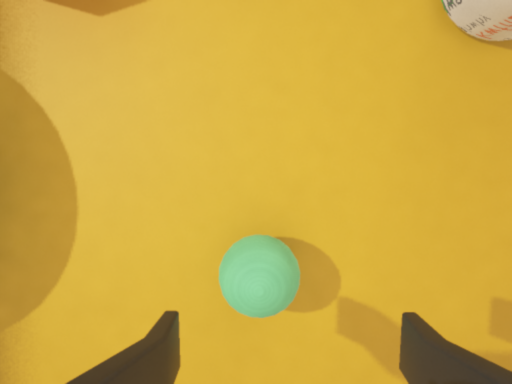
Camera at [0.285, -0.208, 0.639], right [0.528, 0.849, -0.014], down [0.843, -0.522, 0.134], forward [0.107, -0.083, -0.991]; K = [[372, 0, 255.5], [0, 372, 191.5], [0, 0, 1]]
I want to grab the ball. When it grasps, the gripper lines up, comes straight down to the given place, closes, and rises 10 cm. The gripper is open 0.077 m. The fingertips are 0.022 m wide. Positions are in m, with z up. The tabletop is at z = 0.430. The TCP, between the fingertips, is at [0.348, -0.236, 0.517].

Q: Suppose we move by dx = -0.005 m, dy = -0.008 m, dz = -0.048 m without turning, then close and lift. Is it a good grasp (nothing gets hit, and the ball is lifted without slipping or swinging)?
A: No

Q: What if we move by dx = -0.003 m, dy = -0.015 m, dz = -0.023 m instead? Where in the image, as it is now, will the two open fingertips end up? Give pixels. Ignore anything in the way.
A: [158, 323] and [345, 324]

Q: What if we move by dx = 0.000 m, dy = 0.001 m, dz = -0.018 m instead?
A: [191, 315] and [385, 316]

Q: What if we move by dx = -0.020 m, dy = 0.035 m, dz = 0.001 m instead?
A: [233, 243] and [464, 244]

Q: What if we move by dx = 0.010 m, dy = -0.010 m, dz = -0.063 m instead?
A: [200, 301] and [347, 302]

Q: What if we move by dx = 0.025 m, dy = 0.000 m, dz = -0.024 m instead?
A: [224, 357] and [408, 358]

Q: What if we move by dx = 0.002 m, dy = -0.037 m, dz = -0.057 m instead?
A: [145, 319] and [296, 320]

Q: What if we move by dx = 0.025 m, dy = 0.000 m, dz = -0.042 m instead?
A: [229, 335] and [393, 336]

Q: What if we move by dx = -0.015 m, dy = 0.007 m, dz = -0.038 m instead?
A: [192, 261] and [365, 262]
